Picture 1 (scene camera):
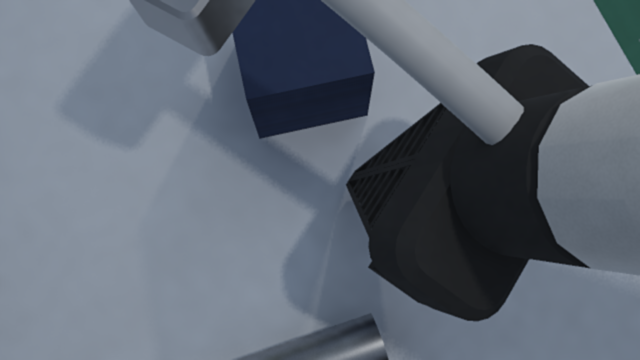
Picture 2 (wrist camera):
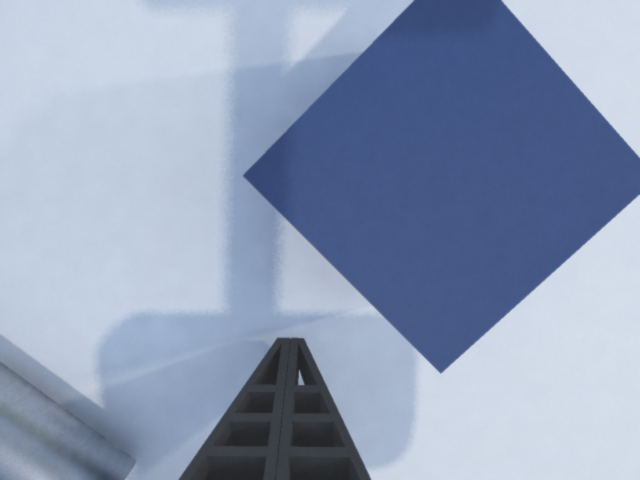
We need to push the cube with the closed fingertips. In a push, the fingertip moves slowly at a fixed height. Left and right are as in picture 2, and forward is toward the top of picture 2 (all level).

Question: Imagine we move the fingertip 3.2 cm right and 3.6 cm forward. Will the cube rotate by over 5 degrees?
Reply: Yes

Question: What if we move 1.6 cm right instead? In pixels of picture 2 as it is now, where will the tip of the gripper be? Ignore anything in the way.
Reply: (339, 351)

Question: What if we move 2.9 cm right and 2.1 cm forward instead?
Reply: (378, 289)
